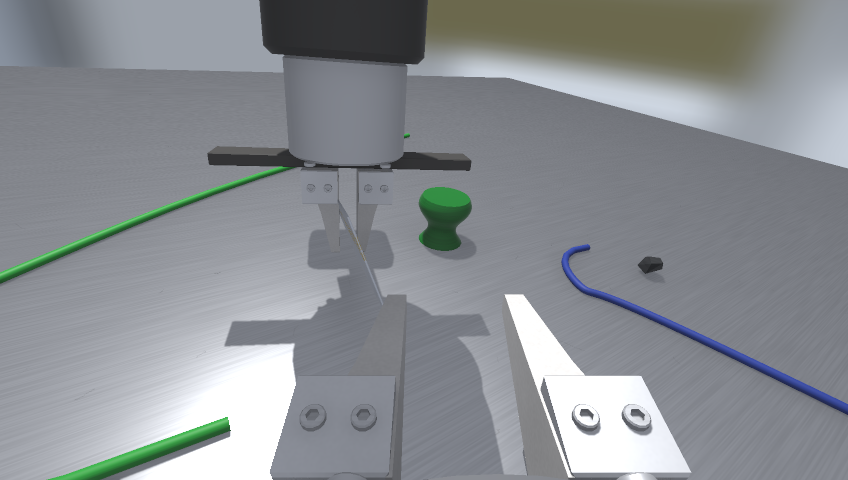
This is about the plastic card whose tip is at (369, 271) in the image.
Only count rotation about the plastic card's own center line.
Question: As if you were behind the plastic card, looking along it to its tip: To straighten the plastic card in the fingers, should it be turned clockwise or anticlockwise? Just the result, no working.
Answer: Anticlockwise
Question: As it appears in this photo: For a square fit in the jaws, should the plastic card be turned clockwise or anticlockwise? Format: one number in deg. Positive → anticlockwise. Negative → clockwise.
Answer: -20
